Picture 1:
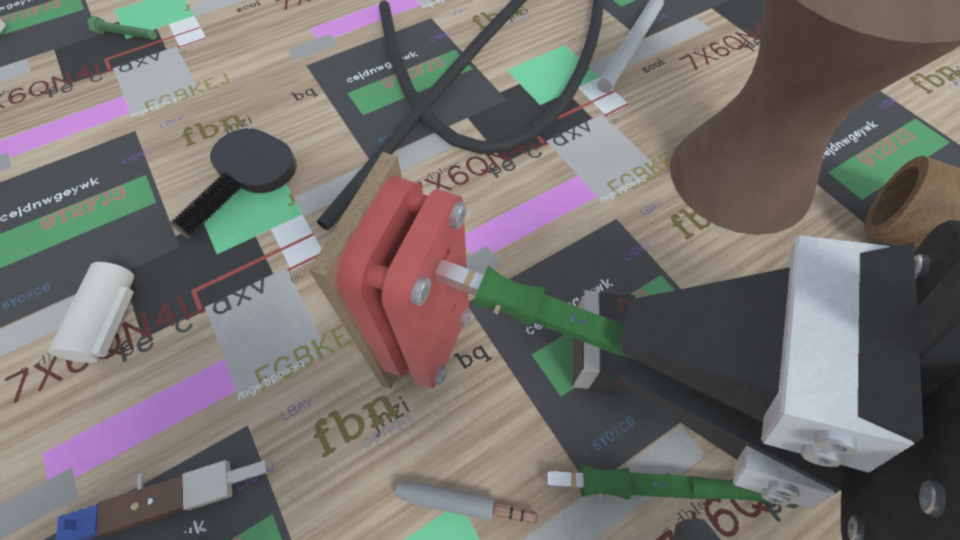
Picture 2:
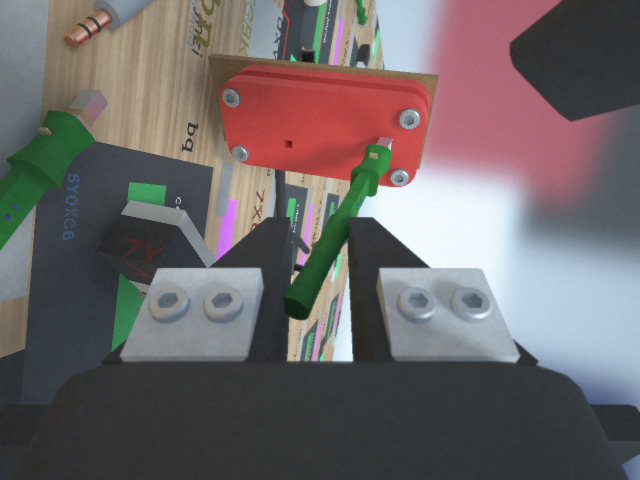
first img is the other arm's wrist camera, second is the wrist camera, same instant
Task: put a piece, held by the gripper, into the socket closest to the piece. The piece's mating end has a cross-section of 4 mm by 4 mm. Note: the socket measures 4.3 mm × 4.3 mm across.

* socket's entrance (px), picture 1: (447, 256)
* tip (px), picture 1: (437, 269)
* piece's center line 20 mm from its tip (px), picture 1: (515, 299)
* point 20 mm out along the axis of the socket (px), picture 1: (522, 281)
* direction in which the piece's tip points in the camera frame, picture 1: [-0.93, -0.36, 0.08]
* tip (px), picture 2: (386, 142)
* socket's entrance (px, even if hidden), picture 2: (373, 156)
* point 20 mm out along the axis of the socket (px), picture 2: (362, 188)
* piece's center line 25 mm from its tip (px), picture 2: (364, 181)
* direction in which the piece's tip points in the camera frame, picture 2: [0.37, -0.64, 0.68]
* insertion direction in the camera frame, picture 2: [0.27, -0.66, 0.70]
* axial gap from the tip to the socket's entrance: 0.3 mm
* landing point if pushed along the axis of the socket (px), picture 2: (386, 141)
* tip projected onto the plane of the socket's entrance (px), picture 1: (436, 269)

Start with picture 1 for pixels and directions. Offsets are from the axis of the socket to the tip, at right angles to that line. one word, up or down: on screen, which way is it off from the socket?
down

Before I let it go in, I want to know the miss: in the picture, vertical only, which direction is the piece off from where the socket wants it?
Down

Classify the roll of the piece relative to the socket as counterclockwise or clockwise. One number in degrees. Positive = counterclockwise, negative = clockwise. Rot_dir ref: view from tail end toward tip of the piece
0

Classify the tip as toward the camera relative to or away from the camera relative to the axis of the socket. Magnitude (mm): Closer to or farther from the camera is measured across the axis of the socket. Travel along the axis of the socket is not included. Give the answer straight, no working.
toward, 6.1 mm

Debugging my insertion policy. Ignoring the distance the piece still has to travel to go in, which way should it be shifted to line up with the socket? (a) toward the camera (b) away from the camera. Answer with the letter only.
b

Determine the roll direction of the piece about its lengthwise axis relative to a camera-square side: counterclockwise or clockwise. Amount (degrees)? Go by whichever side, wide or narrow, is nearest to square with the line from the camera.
Hard to tell from this view: probably between 35 degrees clockwise and 7 degrees clockwise. I'd look again from closer, or from another side.

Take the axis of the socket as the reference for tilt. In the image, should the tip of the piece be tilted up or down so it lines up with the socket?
down

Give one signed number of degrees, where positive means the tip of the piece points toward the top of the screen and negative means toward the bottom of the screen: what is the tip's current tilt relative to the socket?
3

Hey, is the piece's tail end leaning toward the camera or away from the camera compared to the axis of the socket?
away

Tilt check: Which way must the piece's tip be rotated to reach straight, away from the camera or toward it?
The tip must be rotated 6° away from the camera.
